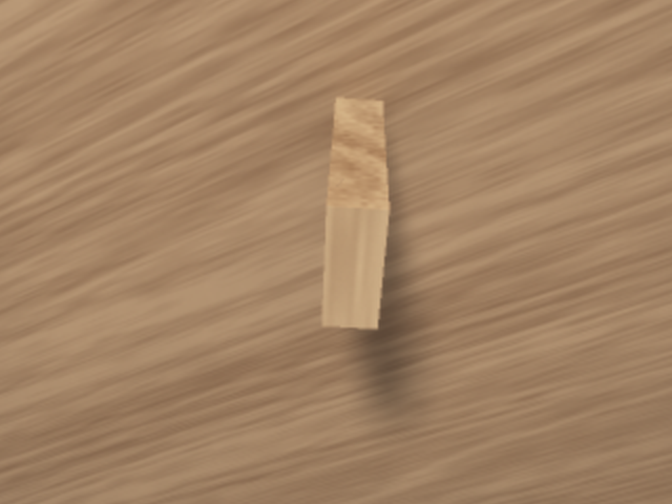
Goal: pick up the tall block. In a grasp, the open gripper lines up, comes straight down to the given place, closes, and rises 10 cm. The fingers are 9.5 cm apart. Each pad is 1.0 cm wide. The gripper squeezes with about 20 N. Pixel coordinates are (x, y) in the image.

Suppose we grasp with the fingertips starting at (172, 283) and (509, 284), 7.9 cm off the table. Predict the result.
It's held firmly, and lifts cleanly.
